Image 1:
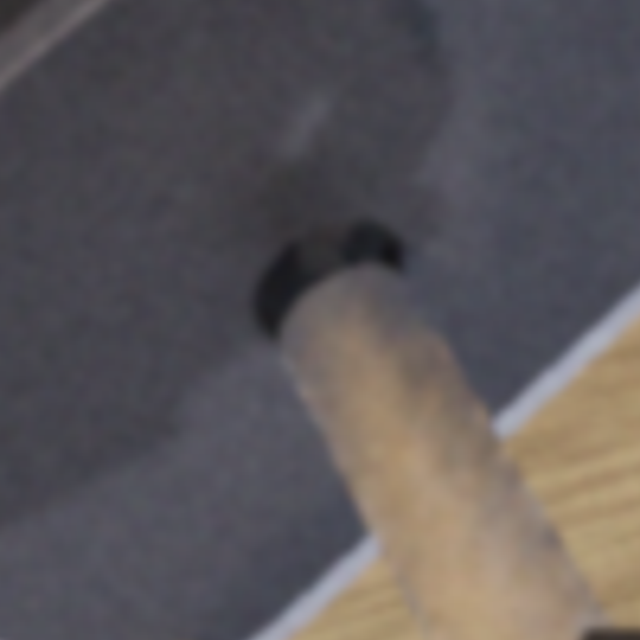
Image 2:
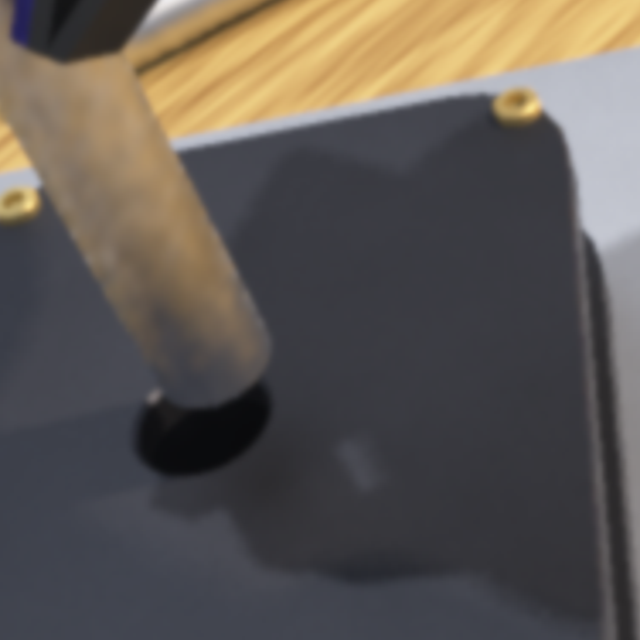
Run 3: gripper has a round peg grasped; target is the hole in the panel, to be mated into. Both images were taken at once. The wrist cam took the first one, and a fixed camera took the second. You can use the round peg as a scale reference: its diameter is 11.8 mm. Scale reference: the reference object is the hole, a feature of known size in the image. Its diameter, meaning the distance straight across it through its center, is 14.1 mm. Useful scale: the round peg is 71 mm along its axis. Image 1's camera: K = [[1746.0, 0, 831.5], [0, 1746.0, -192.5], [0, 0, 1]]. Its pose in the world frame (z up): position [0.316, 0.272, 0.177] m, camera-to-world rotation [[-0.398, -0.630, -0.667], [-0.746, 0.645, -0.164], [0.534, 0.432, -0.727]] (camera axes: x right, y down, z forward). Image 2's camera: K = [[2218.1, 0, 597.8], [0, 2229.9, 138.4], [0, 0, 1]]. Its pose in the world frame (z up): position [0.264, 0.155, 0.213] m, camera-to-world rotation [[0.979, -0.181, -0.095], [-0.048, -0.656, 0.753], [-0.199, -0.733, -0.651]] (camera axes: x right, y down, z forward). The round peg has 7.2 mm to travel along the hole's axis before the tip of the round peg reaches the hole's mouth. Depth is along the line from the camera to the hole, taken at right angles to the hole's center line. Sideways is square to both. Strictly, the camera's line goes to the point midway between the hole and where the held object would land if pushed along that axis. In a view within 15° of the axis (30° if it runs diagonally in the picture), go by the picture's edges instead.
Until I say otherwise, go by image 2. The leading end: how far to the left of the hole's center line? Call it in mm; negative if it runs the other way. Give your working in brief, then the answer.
Leading end at (220, 372), hole at (201, 418)
Gap along the axis ≈ 7.2 mm
Pushed straight in, it lands at (242, 419)
Its miss has a component of 36.2 px to the right
Scale that way ≈ 10.05 px/mm
Offset = 36.2 / 10.05 = 3.6 mm
Final answer: -3.6

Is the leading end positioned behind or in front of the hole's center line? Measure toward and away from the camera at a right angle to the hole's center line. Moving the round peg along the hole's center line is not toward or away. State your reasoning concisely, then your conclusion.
Image 2: leading end at (220, 372), hole at (201, 418)
Image 1: leading end at (339, 308), hole at (332, 287)
Let g be the gap along the axis, d the offset away from image 2's camera, and s the offset to the right in image 2
s ≈ 3.6 mm
In image 2 it looks 3.3 mm out along the axis: 0.72 g + 0.69 d - 0.01 s = 3.3
In image 1 it looks -0.2 mm across the axis (right is positive): -0.77 d - 0.64 s = -0.2
Solving: g = 7.3 mm, d = -2.7 mm
Final answer: in front

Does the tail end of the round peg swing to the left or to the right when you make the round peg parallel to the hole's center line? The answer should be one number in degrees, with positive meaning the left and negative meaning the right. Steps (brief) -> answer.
Leading end at (220, 372)
30 mm back along its center line: (102, 156)
If it were straight, that would be at (117, 151)
The difference has a component of 15.8 px to the left
At about 11.28 px/mm, that's 15.8 / 11.28 = 1.4 mm
Its tail end leans asin(1.4 / 30) = 3° that way, so its leading end points to the right
Final answer: -3
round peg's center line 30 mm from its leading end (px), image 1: (481, 564)
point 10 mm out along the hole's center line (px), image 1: (368, 358)
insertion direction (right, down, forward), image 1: [-0.53, -0.43, 0.73]
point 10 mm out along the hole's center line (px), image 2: (170, 352)
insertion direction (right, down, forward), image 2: [0.20, 0.73, 0.65]
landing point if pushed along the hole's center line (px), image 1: (313, 257)

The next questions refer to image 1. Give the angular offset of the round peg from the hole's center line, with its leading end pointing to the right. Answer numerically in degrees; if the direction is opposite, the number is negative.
-1
